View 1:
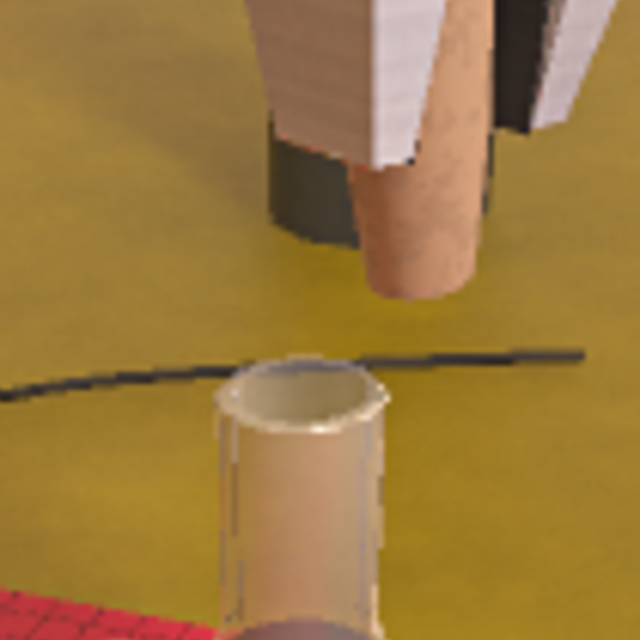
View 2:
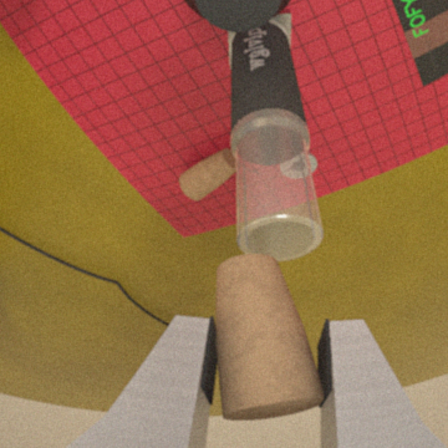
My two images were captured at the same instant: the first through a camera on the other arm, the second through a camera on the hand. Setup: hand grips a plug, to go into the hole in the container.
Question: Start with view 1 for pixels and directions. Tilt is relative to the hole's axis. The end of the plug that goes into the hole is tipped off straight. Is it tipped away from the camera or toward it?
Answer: away

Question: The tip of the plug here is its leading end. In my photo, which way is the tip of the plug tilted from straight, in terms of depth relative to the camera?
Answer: Away from the camera

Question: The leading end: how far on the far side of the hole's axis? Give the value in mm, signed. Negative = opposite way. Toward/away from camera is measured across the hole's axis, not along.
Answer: -2.1

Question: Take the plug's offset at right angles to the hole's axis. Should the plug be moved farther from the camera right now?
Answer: Yes

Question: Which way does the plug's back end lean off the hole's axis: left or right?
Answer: left

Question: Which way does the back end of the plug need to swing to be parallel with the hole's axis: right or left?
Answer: right
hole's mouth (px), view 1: [300, 391]
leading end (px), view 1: [420, 274]
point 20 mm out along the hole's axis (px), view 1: [301, 240]
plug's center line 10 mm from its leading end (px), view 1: [417, 194]
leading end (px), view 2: [247, 269]
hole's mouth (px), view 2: [280, 240]
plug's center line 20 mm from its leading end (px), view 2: [261, 346]
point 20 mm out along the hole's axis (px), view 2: [286, 303]
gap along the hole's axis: 16.3 mm
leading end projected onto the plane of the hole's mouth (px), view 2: [245, 215]
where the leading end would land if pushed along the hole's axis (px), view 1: [413, 396]

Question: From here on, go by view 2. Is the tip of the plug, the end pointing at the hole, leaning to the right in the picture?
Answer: No
